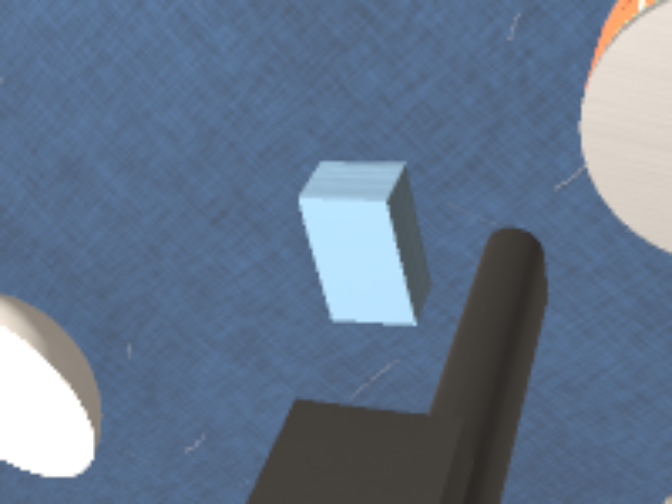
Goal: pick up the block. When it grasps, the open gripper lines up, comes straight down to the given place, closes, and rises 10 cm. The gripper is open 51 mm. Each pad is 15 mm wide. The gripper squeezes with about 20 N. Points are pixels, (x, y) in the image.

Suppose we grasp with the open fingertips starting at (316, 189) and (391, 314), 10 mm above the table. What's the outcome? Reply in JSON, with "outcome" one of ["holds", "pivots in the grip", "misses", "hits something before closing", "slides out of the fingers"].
{"outcome": "hits something before closing"}
